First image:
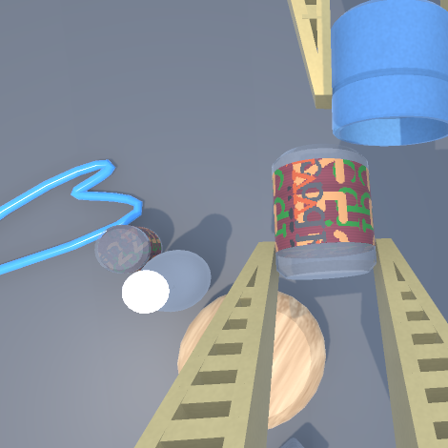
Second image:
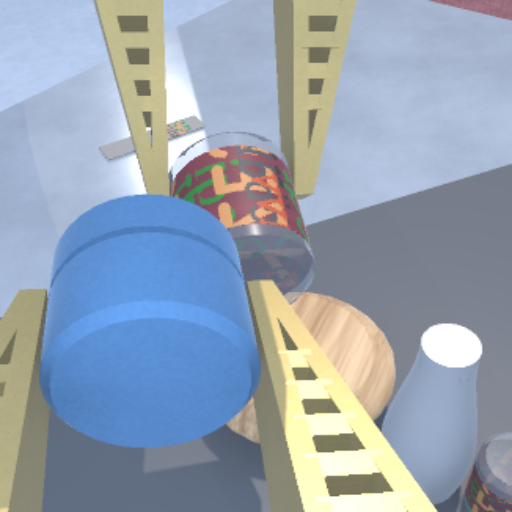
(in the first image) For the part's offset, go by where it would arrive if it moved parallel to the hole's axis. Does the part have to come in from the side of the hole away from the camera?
Yes

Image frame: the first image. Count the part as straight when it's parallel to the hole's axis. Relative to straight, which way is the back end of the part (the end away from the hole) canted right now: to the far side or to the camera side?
Camera side

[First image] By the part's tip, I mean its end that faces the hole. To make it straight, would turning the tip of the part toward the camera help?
Yes

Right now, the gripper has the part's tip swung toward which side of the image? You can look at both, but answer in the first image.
Left

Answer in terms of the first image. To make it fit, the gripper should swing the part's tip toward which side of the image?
Right

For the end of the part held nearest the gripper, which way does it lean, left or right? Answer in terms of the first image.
right

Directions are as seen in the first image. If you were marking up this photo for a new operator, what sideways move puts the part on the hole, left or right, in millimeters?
Right, 18.2 mm

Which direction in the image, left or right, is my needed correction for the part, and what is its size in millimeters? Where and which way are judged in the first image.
Right, 18.2 mm
